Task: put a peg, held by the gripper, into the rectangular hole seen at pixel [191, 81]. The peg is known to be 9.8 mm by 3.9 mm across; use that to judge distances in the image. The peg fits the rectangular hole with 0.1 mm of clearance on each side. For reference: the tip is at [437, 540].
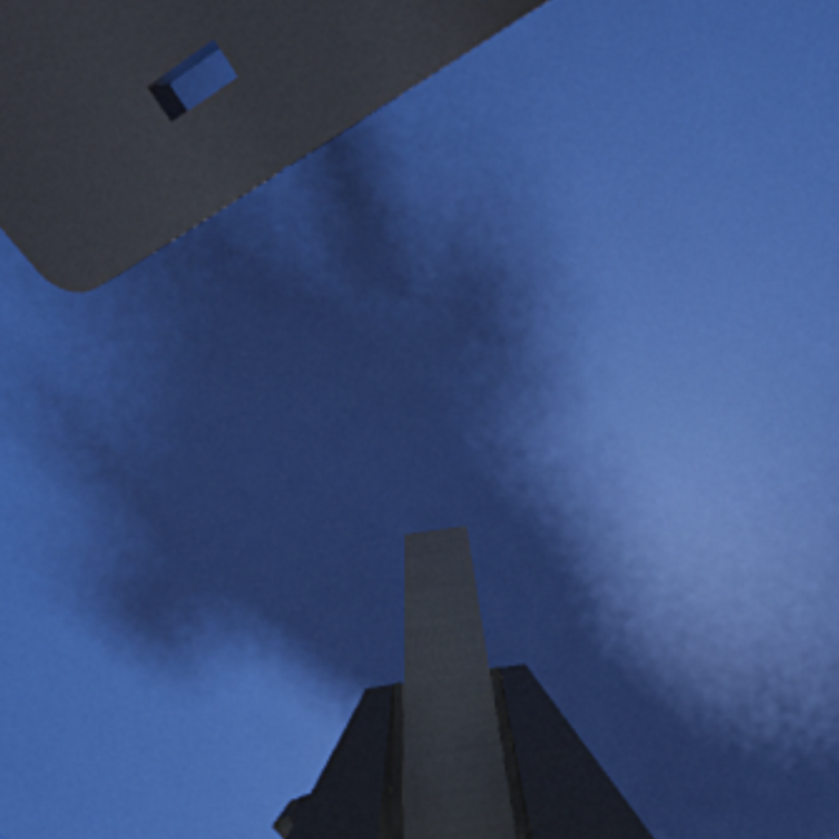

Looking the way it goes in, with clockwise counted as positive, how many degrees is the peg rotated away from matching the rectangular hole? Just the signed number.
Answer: +24
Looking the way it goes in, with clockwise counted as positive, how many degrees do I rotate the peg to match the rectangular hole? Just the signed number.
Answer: -24
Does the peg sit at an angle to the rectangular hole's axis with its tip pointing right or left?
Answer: left
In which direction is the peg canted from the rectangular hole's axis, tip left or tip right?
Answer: left
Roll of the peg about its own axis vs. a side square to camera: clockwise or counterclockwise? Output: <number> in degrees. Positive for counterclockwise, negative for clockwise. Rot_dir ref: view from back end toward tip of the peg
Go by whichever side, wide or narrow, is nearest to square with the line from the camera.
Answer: 4
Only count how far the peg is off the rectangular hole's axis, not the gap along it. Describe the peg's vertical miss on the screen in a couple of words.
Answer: Too far down
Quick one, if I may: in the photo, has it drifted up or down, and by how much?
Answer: Down, 62.4 mm
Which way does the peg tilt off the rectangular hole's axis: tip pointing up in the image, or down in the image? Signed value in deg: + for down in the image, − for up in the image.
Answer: 5
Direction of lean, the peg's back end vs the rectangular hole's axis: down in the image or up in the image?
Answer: up
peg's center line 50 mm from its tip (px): [455, 765]
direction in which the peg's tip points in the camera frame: [-0.15, -0.47, 0.87]
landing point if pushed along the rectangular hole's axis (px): [438, 536]
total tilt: 11 degrees
